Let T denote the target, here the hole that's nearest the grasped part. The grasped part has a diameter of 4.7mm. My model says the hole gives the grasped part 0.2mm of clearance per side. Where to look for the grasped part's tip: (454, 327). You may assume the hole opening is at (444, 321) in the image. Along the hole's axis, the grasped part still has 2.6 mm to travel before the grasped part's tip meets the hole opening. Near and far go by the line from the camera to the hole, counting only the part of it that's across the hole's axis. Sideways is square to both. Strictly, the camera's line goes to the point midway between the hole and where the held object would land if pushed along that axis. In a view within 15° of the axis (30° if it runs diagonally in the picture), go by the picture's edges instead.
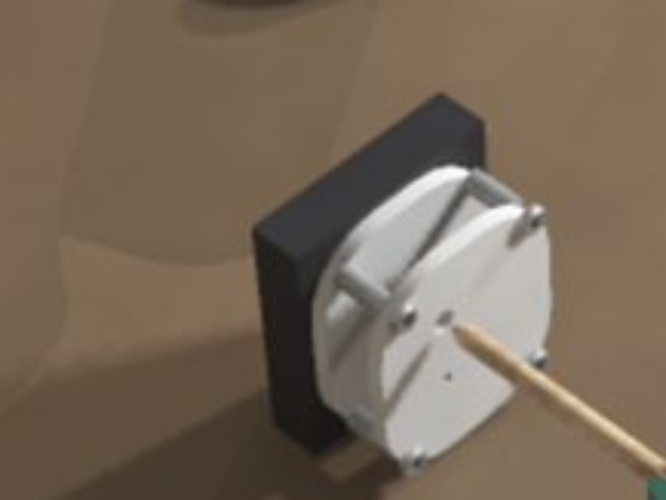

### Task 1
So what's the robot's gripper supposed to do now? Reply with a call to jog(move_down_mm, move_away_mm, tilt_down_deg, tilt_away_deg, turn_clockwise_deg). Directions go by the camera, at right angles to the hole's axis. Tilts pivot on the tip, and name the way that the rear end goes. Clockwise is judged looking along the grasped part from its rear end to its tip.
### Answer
jog(0.1, -0.1, 0, 0, 0)
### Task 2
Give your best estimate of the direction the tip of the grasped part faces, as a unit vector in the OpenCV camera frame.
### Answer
[-0.73, -0.45, 0.52]
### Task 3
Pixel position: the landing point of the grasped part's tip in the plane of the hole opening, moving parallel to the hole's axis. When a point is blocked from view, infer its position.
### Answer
(444, 320)
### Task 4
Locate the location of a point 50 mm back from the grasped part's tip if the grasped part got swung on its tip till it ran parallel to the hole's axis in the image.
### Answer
(651, 468)
